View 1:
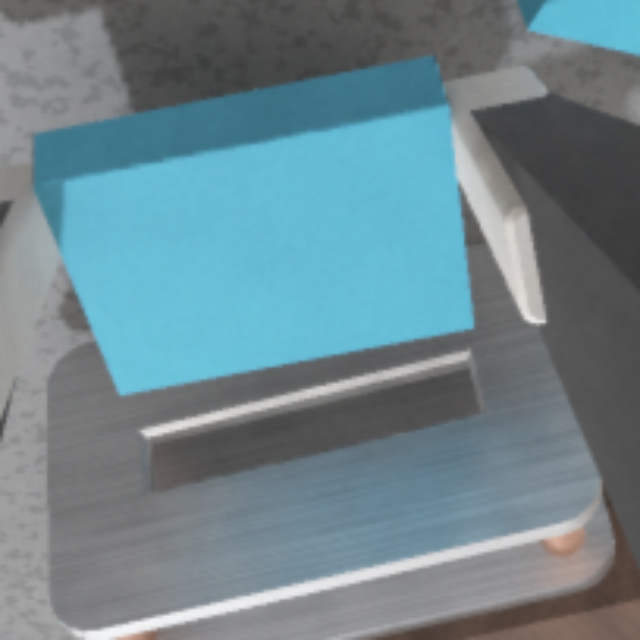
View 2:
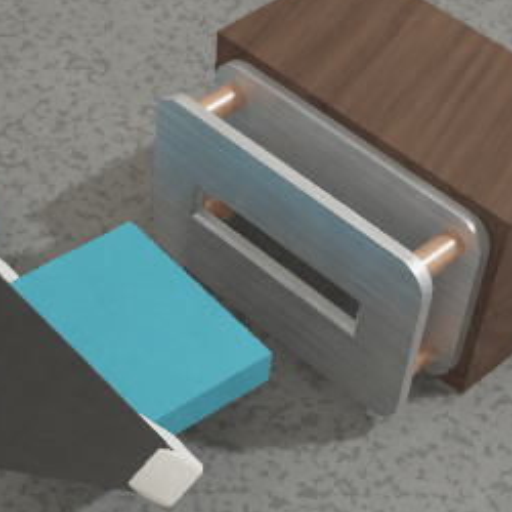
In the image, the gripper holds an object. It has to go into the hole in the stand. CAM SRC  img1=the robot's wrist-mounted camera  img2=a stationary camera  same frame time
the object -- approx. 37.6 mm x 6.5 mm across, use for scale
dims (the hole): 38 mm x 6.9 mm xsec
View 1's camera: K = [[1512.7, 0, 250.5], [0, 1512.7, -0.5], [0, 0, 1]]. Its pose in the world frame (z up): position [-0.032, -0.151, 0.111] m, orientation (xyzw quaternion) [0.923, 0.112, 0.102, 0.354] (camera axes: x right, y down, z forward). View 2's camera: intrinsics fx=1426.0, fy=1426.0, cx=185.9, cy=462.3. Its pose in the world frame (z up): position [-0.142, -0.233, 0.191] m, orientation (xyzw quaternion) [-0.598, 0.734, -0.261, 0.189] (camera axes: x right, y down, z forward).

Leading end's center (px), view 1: (292, 336)
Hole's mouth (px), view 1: (308, 422)
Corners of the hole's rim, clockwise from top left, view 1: (145, 434), (466, 356), (479, 409), (148, 488)
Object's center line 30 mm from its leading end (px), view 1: (245, 155)
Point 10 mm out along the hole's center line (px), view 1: (286, 376)
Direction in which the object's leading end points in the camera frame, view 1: [0.16, 0.71, 0.68]
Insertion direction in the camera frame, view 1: [0.26, 0.69, 0.68]
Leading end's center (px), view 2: (198, 297)
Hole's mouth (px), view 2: (272, 257)
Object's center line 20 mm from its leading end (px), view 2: (101, 350)
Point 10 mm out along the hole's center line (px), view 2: (230, 285)
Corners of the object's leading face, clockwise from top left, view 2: (131, 220), (272, 352), (269, 379), (131, 248)
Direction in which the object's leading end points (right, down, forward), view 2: [0.79, -0.47, 0.40]
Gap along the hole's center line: 15.4 mm
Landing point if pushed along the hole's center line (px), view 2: (262, 255)
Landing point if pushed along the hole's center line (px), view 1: (325, 410)

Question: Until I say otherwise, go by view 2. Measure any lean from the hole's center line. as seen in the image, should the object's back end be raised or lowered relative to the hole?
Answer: it should be lowered.

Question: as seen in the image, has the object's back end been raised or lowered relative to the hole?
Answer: it's been raised.

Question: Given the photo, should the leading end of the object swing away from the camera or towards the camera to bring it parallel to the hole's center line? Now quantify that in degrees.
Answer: Away, 3°

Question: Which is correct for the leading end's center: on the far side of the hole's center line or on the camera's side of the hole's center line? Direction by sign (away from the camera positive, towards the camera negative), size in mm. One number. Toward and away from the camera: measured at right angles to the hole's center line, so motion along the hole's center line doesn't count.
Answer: 2.0

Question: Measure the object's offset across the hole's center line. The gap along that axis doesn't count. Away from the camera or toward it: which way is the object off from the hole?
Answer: away

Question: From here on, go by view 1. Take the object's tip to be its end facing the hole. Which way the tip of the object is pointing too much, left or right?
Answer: It points too much to the left.

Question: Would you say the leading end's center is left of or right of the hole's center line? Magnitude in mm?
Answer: Right, 2.3 mm
